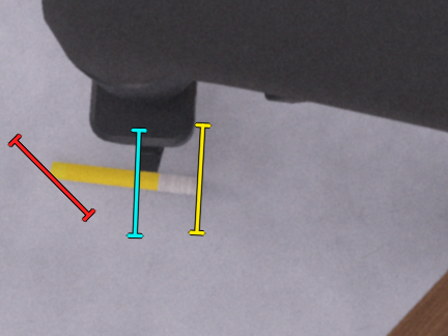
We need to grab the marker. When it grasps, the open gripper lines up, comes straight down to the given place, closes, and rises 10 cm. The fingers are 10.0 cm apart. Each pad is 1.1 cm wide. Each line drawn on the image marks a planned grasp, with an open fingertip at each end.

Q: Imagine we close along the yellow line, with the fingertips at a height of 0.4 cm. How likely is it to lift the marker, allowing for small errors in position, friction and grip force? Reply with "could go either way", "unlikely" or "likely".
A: likely
